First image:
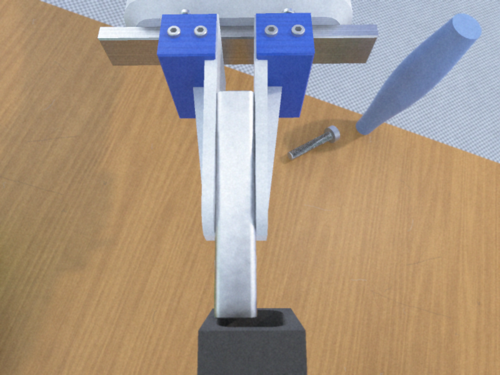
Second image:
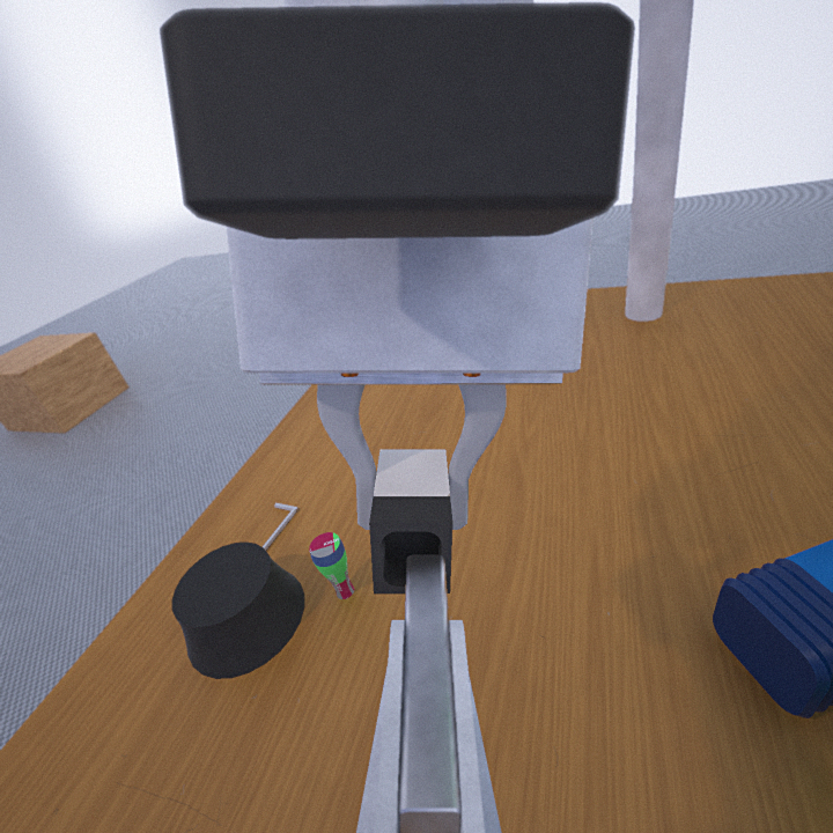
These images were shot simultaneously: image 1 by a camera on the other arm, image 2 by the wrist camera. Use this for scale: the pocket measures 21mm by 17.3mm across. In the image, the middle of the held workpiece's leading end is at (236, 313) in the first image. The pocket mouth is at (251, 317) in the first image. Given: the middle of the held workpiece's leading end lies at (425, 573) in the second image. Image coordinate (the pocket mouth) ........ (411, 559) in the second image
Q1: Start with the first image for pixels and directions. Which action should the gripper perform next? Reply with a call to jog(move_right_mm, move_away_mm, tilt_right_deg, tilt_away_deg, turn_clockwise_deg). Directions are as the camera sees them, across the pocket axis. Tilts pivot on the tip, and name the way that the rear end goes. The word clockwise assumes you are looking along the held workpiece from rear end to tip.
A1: jog(4.0, -5.1, 0, 0, 0)
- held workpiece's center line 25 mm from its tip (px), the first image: (236, 221)
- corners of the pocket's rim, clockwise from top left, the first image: (221, 310), (281, 309), (289, 327), (213, 327)
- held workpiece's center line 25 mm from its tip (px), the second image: (426, 648)
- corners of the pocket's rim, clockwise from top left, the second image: (380, 531), (441, 531), (440, 586), (383, 586)
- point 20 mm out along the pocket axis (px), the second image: (410, 616)
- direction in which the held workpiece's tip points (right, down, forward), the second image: [0.00, -0.44, 0.90]
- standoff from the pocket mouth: 0 mm
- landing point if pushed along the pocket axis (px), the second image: (425, 572)
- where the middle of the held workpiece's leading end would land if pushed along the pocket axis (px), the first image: (236, 313)
